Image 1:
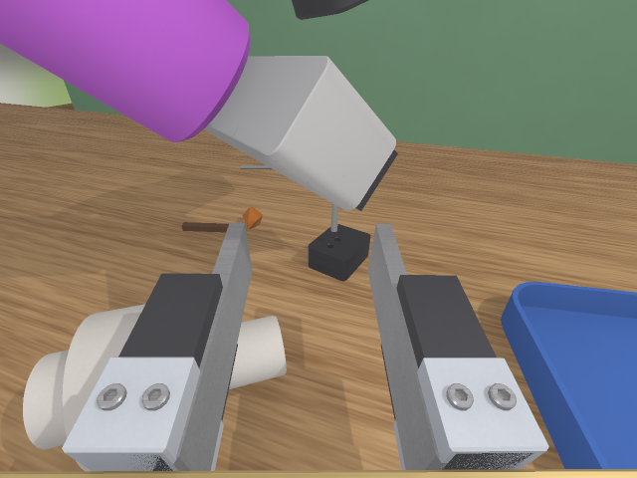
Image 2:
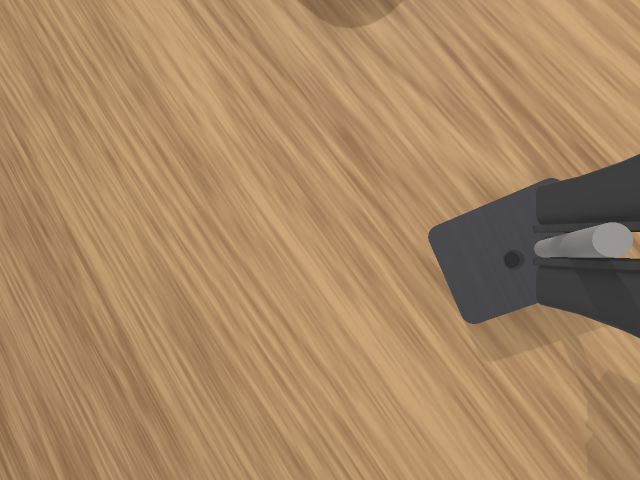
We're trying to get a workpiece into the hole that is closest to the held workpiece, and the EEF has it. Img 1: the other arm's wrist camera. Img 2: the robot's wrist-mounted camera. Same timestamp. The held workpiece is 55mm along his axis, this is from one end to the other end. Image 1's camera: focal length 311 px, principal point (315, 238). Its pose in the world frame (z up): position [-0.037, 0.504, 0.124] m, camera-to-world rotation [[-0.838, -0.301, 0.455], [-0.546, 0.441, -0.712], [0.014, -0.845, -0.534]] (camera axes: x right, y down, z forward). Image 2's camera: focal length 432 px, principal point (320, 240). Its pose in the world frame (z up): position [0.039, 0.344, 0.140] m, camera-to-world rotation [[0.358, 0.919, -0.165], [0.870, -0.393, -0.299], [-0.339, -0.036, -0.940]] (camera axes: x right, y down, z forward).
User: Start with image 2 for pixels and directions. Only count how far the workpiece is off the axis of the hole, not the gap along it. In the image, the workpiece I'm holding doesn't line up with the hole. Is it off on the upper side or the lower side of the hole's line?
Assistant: lower
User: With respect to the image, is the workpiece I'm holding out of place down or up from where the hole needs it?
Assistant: down
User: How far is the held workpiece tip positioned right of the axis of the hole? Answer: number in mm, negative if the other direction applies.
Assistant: -2.8
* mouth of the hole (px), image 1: (330, 245)
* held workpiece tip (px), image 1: (334, 230)
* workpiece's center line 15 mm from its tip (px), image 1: (335, 208)
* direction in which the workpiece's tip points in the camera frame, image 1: [-0.01, 0.84, 0.54]
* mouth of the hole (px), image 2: (550, 246)
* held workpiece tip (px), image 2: (543, 248)
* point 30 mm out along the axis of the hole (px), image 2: (575, 242)
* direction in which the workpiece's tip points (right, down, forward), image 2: [0.34, 0.04, 0.94]
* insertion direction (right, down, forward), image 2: [0.34, 0.04, 0.94]
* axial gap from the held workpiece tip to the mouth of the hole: 10.1 mm
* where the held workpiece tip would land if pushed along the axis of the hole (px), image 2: (538, 249)
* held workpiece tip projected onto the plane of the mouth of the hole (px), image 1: (333, 243)
